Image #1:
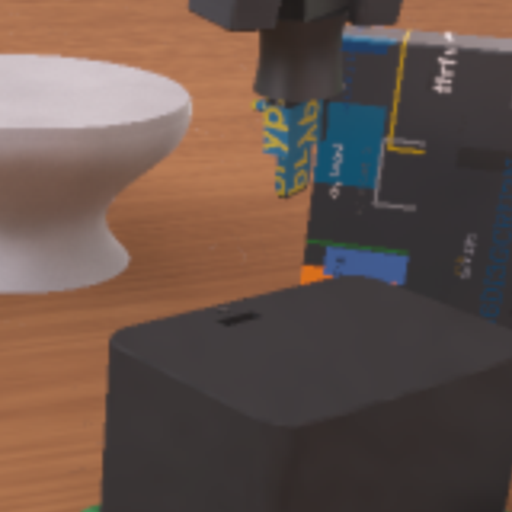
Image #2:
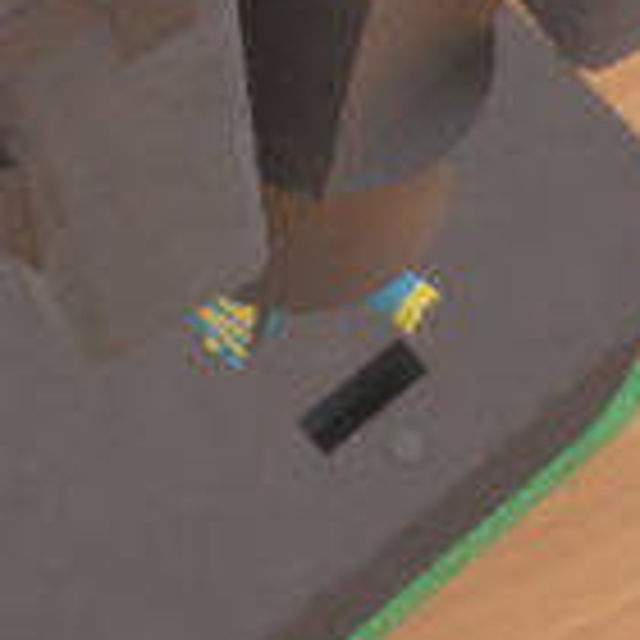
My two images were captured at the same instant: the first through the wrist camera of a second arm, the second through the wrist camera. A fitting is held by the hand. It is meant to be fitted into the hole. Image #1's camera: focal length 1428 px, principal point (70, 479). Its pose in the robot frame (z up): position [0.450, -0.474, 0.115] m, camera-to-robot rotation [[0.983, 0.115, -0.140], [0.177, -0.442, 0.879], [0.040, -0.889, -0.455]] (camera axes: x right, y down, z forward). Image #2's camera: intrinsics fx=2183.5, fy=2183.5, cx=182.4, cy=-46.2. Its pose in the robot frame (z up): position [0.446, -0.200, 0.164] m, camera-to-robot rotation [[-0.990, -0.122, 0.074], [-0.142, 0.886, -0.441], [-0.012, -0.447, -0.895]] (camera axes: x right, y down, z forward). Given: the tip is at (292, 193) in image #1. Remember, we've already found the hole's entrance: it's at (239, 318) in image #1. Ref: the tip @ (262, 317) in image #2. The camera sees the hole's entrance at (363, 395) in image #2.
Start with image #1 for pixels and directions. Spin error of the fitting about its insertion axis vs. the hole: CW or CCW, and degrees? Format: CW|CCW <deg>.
CCW 11.0
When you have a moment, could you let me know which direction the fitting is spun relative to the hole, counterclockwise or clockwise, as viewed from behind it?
Counterclockwise
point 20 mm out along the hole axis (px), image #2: (385, 300)
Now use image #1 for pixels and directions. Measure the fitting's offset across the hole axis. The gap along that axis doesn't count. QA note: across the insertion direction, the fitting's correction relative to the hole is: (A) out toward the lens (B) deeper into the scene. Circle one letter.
A
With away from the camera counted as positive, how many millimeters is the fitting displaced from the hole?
2.4 mm
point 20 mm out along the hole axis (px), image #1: (251, 206)
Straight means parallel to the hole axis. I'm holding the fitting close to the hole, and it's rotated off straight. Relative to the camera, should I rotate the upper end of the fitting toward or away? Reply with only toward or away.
away
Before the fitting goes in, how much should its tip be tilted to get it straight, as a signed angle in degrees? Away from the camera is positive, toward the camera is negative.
-6.0°
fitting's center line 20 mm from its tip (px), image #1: (298, 75)
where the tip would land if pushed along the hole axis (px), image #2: (255, 421)
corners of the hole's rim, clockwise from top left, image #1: (215, 321), (252, 311), (264, 316), (226, 326)
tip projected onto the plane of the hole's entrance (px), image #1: (278, 317)
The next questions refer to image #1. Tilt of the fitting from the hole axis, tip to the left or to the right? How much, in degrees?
3.3° right
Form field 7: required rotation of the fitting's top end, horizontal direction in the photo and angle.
Right, 3.3°
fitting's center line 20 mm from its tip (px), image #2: (301, 150)
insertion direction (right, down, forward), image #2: [0.01, 0.45, 0.89]
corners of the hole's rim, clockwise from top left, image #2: (295, 421), (400, 336), (430, 370), (325, 457)
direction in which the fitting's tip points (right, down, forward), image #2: [-0.06, 0.53, 0.85]
